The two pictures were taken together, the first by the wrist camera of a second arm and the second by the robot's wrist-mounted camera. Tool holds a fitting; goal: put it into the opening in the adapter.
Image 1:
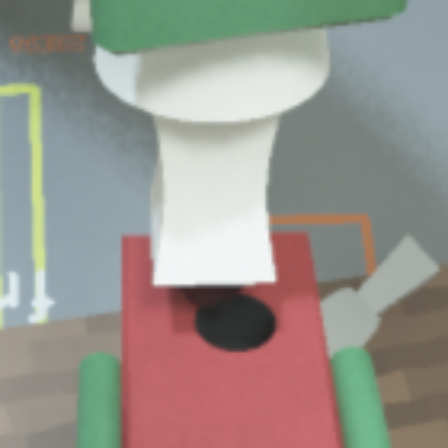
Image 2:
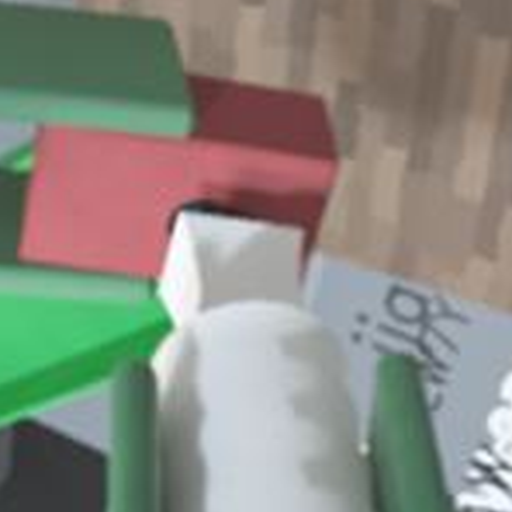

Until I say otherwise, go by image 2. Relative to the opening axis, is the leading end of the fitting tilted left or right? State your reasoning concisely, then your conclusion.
Leading end at (225, 224)
30 mm back along its center line: (252, 405)
If it were straight, that would be at (243, 405)
The difference has a component of 9.0 px right
At about 10.34 px/mm, that's 9.0 / 10.34 = 0.9 mm
Its back end leans asin(0.9 / 30) = 2° that way, so its leading end points left
=> Left
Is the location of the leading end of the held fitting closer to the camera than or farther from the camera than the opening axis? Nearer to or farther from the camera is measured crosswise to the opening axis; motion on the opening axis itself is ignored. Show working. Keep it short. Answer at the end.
Image 2: leading end at (225, 224), opening at (202, 227)
Image 1: leading end at (209, 289), opening at (235, 322)
Let g be the gap along the axis, d the offset away from image 2's camera, and s the offset to the right in image 2
s ≈ 2.7 mm
In image 2 it looks -0.1 mm out along the axis: 0.58 g + 0.81 d - 0.01 s = -0.1
In image 1 it looks -2.7 mm across the axis (right is positive): 0.92 d - 0.39 s = -2.7
Solving: g = 2.4 mm, d = -1.8 mm
=> Closer
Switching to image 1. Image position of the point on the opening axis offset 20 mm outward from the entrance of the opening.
(243, 158)
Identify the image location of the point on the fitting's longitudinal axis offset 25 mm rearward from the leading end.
(212, 70)
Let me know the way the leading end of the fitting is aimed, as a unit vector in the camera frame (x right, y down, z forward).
[0.03, 0.72, 0.69]
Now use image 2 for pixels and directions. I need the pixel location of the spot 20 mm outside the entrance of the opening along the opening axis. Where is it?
(210, 339)
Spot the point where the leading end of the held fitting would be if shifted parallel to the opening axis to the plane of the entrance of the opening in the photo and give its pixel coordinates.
(224, 212)
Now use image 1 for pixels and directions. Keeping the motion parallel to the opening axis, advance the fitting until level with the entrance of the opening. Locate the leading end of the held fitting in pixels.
(208, 307)
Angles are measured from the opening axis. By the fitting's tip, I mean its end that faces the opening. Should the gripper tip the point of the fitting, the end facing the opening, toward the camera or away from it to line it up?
Away from it
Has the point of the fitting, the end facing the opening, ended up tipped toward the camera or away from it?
Toward the camera
